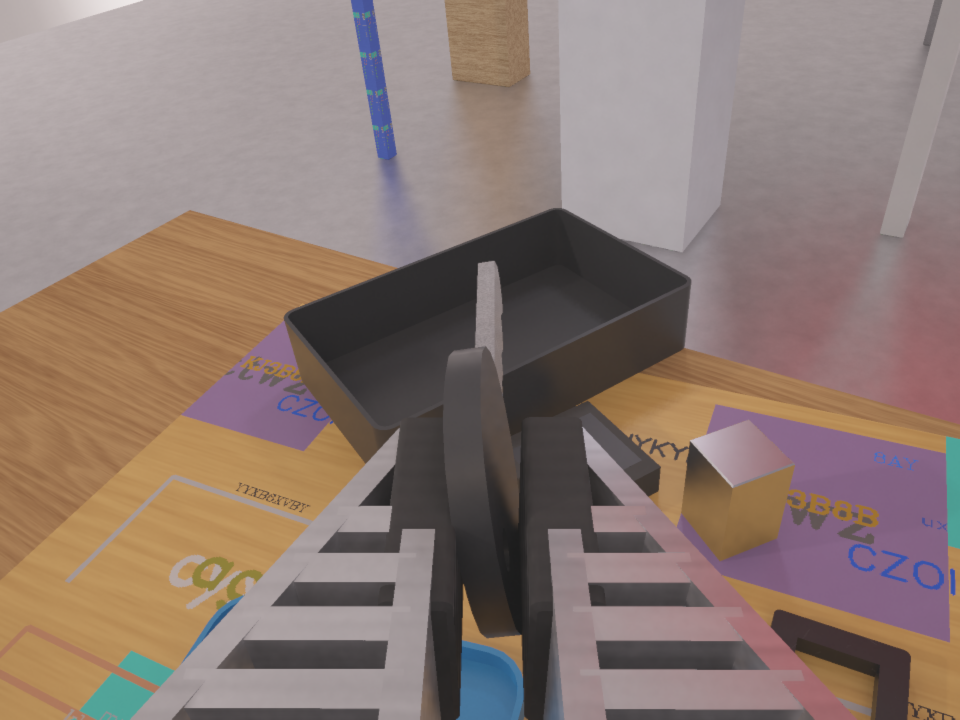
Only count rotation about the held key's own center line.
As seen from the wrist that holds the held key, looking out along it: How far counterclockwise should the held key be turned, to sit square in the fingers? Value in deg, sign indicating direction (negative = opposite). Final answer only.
-9.8
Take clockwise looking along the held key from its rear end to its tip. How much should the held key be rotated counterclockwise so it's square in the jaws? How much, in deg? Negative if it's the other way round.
-9.8
